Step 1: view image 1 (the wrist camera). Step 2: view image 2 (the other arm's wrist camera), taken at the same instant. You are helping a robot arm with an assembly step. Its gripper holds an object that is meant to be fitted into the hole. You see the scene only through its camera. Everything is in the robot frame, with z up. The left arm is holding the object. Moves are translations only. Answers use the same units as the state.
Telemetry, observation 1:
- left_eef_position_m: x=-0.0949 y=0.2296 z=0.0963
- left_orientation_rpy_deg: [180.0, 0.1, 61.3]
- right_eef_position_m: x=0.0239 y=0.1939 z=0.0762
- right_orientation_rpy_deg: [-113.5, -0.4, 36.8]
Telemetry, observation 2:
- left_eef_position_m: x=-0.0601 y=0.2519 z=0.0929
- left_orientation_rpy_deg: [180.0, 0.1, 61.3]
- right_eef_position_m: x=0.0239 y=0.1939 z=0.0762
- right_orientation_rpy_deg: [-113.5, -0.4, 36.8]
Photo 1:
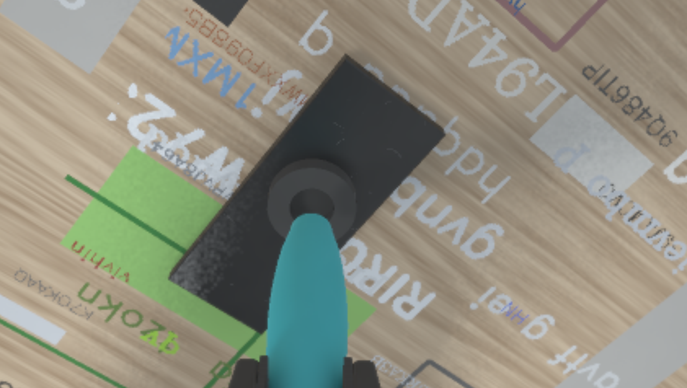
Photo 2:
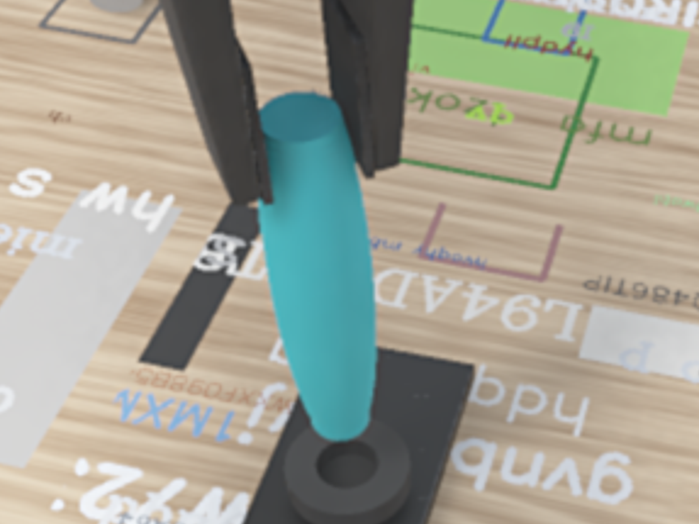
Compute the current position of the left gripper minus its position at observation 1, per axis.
x=0.0348 y=0.0223 z=-0.0034
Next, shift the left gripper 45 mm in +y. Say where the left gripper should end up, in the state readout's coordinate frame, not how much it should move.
x=-0.0601 y=0.2969 z=0.0929
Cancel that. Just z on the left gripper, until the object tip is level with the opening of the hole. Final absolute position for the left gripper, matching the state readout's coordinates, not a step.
x=-0.0601 y=0.2519 z=0.0785
